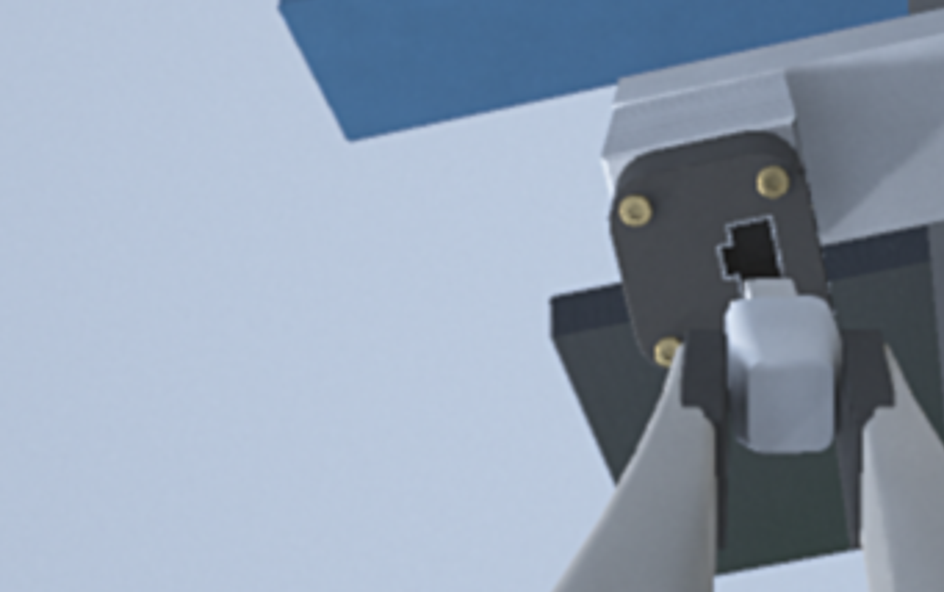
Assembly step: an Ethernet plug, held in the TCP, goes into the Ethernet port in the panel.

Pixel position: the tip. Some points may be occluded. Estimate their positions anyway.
(768, 316)
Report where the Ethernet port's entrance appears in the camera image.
(756, 255)
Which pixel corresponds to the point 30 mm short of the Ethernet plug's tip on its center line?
(789, 397)
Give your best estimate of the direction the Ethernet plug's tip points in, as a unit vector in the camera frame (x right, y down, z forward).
[-0.03, -0.32, 0.95]
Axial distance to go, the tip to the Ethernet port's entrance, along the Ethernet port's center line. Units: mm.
30 mm
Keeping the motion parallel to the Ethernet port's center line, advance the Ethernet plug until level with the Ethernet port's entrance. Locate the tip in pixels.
(760, 252)
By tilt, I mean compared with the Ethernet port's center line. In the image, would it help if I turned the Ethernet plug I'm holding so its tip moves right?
Yes
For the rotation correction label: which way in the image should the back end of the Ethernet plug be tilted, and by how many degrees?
Left, 2°
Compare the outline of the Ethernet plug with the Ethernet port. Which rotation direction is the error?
Clockwise
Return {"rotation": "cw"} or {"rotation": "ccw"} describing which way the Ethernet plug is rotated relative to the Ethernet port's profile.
{"rotation": "cw"}
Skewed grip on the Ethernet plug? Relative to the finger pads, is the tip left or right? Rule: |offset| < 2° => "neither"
left
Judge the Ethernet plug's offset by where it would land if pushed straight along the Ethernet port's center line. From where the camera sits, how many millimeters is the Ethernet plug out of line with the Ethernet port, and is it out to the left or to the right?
1 mm, to the right
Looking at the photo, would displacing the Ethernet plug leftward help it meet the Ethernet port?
Yes
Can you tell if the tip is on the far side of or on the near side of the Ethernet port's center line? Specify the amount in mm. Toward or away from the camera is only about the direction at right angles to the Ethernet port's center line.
0 mm
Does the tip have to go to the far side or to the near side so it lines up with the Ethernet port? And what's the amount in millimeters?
0 mm
